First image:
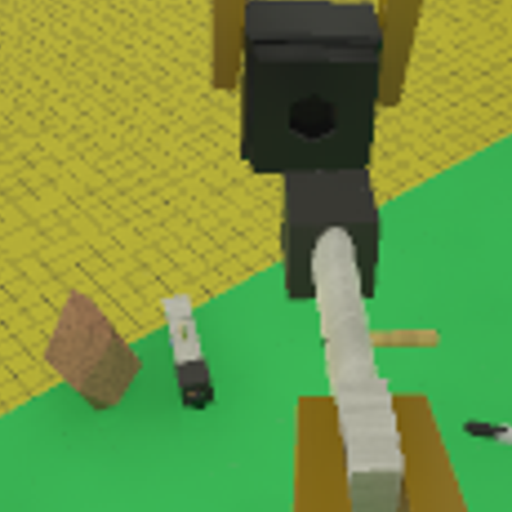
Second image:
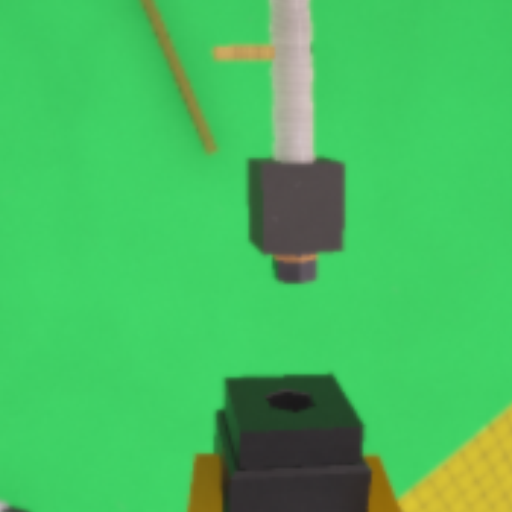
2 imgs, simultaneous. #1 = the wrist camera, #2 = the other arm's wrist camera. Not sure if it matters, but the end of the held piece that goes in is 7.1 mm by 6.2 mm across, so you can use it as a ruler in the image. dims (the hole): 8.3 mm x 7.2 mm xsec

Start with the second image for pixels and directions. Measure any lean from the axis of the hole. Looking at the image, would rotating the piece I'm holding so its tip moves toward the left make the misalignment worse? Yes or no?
No
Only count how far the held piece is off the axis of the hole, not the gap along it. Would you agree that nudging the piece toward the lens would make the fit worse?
No
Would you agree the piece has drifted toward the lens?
No
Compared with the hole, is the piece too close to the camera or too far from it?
Too far
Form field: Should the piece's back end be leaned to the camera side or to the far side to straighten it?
The back end should be leaned 2° to the camera side.
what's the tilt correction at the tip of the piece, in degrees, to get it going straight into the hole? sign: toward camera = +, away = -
-2°
